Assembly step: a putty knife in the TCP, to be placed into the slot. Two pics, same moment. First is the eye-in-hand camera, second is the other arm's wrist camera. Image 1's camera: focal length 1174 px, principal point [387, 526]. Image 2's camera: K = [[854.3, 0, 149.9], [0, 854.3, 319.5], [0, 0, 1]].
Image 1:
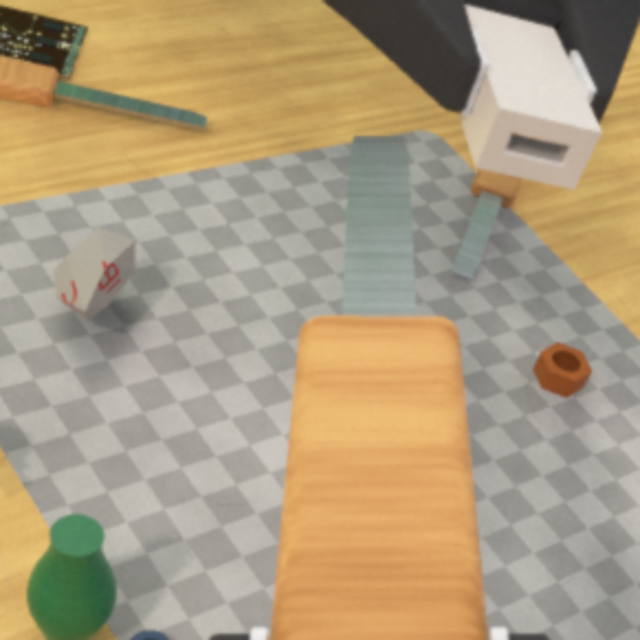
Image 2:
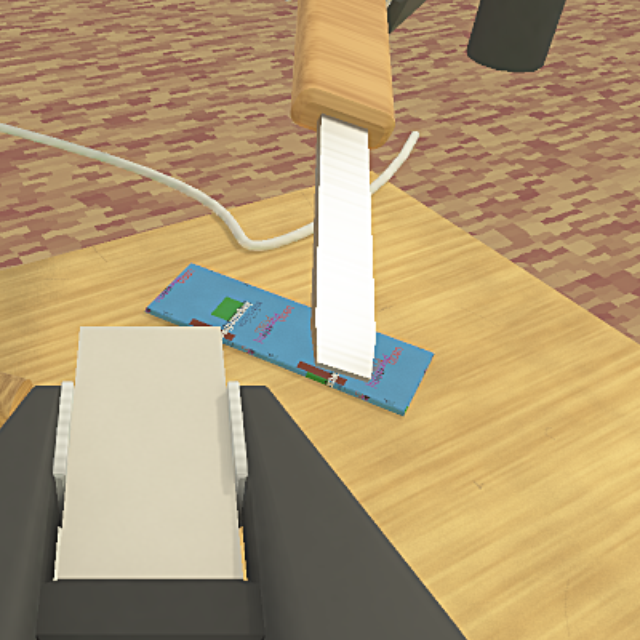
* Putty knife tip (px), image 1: [379, 138]
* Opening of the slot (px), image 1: [538, 150]
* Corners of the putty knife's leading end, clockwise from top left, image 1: [354, 135], [403, 135], [403, 141], [354, 141]
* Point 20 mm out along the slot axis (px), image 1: [562, 213]
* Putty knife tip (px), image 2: [343, 372]
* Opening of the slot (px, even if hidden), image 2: [150, 356]
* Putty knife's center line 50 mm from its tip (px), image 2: [342, 170]
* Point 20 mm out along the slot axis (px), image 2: [150, 270]
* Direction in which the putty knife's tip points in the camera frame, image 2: [-0.15, 0.73, -0.67]
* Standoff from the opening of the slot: 0.7 mm
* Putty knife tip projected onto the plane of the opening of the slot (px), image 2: [343, 375]
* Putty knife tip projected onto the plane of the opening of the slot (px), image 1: [378, 136]

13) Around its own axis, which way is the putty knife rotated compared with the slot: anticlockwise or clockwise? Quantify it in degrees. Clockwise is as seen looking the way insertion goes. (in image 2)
Anticlockwise, 16.9°

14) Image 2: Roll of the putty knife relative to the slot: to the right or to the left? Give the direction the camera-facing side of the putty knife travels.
Right

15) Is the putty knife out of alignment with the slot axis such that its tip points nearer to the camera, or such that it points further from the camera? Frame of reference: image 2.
Further

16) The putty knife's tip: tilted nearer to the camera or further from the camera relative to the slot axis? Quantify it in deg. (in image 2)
Further, 3.7°

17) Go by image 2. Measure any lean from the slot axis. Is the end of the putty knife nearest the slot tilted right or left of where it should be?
left

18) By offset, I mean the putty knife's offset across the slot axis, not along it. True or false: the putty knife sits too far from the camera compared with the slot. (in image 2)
True

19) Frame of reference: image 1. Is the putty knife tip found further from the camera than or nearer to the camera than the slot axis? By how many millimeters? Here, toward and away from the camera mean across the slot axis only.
Nearer, 13.5 mm

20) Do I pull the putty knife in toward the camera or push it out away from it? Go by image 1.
Push it out away from the camera, 13.5 mm.
